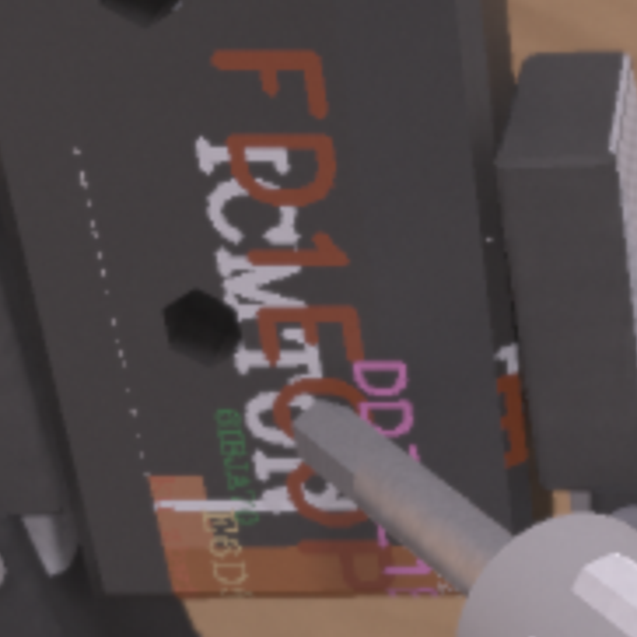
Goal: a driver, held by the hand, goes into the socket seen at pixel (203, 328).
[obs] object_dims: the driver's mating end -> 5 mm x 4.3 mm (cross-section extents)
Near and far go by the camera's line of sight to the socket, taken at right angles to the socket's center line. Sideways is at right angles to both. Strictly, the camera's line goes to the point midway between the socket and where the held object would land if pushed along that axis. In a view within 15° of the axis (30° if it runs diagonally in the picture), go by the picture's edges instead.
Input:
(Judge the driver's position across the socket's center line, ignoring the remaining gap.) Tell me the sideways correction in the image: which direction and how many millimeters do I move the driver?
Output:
Left, 9.7 mm
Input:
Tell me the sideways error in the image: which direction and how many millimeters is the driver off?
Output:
Right, 9.7 mm
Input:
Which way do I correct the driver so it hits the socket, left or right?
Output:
left
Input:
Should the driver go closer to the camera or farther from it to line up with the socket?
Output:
Closer
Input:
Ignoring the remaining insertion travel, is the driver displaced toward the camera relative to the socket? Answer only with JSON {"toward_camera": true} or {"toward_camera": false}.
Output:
{"toward_camera": false}
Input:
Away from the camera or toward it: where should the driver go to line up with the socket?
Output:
Toward it
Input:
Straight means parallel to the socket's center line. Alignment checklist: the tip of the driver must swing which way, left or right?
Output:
right
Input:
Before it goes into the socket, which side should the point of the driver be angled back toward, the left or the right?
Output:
It should be angled back toward the right.
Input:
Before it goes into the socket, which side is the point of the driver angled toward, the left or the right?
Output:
It's angled toward the left.
